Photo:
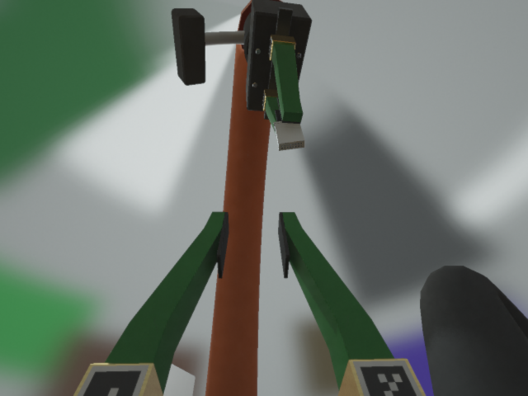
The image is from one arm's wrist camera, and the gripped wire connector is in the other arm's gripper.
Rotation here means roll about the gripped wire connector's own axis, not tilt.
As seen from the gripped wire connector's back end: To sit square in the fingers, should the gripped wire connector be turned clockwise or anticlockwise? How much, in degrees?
anticlockwise, 13 degrees
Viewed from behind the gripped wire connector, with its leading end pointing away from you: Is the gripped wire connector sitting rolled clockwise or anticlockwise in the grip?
clockwise
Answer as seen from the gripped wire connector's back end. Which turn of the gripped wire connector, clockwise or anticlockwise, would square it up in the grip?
anticlockwise
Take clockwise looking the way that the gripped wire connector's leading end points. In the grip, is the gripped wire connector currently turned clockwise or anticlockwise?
clockwise
